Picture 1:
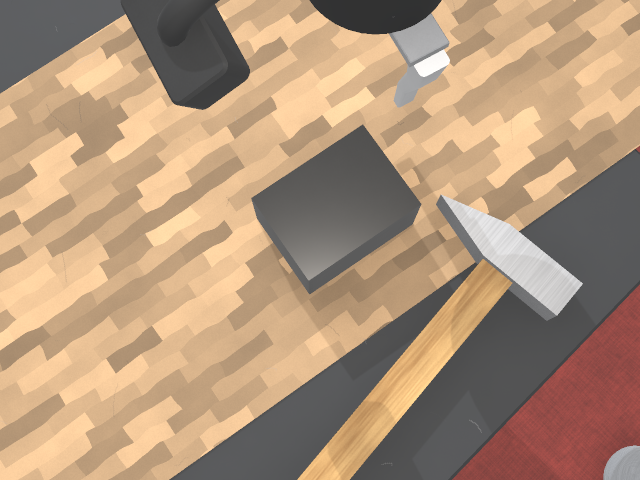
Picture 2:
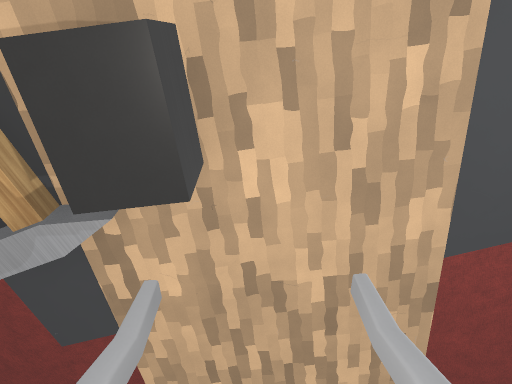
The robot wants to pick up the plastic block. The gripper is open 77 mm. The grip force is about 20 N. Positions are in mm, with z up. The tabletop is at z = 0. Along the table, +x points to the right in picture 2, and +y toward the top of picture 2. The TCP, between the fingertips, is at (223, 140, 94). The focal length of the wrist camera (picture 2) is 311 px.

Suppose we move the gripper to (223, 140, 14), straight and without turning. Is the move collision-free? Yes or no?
Yes

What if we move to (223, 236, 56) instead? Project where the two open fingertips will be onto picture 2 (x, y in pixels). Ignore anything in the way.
(150, 20) and (357, 15)

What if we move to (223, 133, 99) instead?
(159, 315) and (353, 308)
